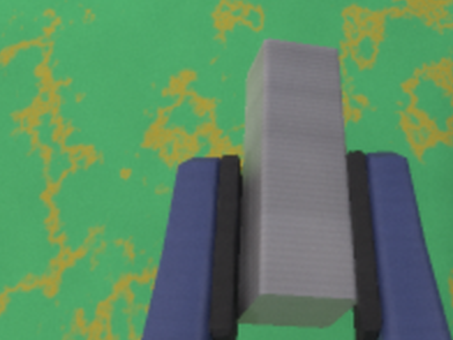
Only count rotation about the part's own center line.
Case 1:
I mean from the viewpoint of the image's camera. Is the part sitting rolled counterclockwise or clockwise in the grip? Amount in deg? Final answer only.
Clockwise, 17°

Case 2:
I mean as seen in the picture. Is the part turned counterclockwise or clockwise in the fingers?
Clockwise

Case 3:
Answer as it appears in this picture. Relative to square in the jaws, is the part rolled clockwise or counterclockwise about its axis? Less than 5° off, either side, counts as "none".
Clockwise
